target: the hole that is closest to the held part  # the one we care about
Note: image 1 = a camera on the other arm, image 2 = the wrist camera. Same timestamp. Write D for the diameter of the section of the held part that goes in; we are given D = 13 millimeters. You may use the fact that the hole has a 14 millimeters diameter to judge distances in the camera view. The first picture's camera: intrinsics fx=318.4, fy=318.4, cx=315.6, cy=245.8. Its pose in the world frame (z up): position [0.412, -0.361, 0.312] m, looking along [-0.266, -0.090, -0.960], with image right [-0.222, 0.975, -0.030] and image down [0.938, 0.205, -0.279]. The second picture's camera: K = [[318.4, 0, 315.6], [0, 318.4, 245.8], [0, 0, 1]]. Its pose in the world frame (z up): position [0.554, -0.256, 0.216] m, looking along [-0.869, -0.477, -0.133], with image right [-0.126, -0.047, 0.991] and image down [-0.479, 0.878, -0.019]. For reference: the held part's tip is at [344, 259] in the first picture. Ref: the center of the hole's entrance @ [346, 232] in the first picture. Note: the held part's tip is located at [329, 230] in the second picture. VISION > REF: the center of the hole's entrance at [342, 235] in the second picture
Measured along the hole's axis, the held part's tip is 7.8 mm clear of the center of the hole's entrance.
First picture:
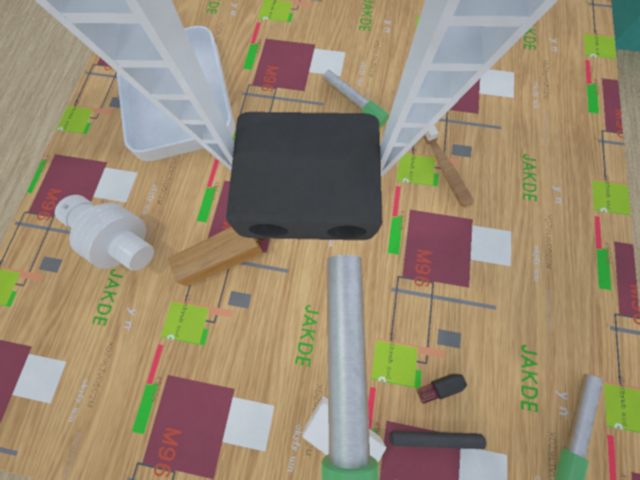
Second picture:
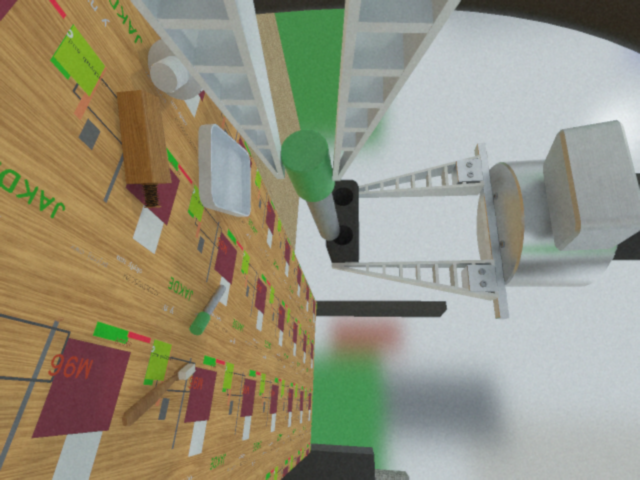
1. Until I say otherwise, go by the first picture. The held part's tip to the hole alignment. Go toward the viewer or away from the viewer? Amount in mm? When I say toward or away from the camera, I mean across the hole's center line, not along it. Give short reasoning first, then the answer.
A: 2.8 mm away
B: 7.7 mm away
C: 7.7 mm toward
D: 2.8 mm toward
The first picture: tip at [344, 259], hole at [346, 232]
The second picture: tip at [329, 230], hole at [342, 235]
Let g be the gap along the axis, d the offset away from the first picture's camera, and s the offset to the right in the first picture
s ≈ -1.0 mm
In the first picture it looks 9.8 mm out along the axis: 0.95 g + 0.32 d = 9.8
In the second picture it looks -7.6 mm across the axis (right is positive): -1.0 d - 0.09 s = -7.6
Solving: g = 7.7 mm, d = 7.7 mm
Final answer: C
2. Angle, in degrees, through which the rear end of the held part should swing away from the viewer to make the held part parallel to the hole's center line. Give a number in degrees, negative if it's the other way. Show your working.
If it were straight, the held part would be seen about 76° from end-on
It's seen about 77° from end-on
Its rear end leans 77 - 76 = 1° away from the viewer, so its tip points toward the viewer
Final answer: -1
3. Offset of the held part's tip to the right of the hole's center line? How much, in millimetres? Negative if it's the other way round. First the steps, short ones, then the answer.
Tip at [344, 259], hole at [346, 232]
Gap along the axis ≈ 7.8 mm
Pushed straight in, it lands at [344, 239]
Its miss has a component of 2.8 px to the left
Scale that way ≈ 2.76 px/mm
Offset = 2.8 / 2.76 = 1.0 mm
Final answer: -1.0
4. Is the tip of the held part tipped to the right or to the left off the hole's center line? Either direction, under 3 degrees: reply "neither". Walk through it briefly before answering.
Tip at [344, 259]
50 mm back along its center line: [348, 408]
If it were straight, that would be at [343, 408]
The difference has a component of 4.4 px to the right
At about 3.09 px/mm, that's 4.4 / 3.09 = 1.4 mm
Its rear end leans asin(1.4 / 50) = 2° that way, so its tip points to the left
Final answer: neither
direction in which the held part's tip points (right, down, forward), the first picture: [0.00, -0.96, 0.27]
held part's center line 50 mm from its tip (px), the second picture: [318, 197]
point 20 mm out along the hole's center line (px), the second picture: [340, 224]
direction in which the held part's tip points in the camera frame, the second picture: [0.14, 0.27, 0.95]
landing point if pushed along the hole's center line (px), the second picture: [330, 234]
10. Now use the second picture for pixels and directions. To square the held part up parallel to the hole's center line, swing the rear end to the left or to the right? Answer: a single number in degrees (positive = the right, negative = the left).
1
